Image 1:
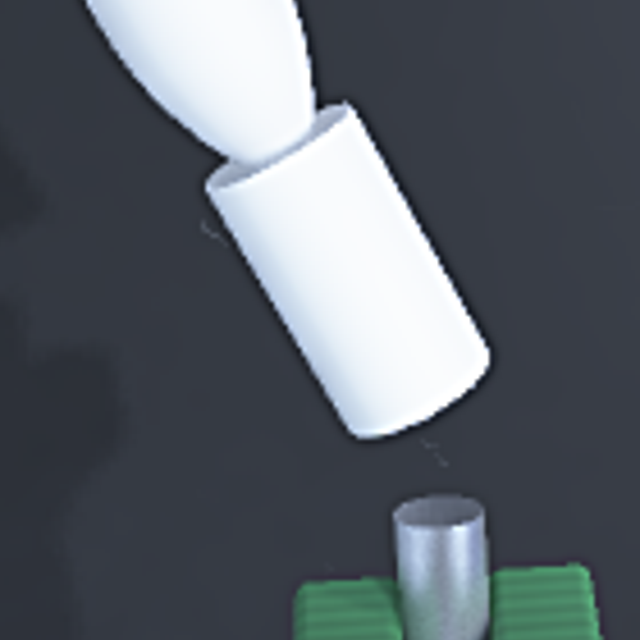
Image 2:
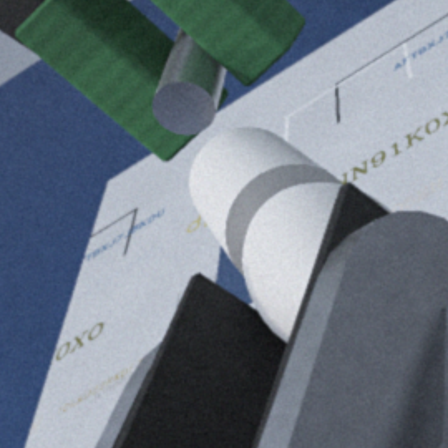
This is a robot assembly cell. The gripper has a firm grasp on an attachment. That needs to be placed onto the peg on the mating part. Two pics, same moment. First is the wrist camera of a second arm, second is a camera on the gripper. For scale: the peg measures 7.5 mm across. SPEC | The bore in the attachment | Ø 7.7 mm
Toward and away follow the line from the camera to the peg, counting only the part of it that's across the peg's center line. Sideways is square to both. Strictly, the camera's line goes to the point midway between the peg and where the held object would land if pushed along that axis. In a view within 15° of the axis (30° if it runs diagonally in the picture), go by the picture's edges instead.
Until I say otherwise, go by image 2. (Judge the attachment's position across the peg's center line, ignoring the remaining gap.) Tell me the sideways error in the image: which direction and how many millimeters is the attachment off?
Right, 9.1 mm

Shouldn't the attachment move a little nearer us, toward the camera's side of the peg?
Yes

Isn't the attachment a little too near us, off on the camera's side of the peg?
No

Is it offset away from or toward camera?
Away

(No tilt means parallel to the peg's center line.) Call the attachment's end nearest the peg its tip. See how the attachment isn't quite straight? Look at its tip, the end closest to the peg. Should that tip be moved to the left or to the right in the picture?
Right

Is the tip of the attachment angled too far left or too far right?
Too far left

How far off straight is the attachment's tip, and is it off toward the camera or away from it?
22°, away from the camera

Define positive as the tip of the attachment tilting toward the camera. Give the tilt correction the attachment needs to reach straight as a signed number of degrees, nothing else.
22

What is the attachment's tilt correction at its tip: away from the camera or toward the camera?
The tip needs 22° toward the camera.
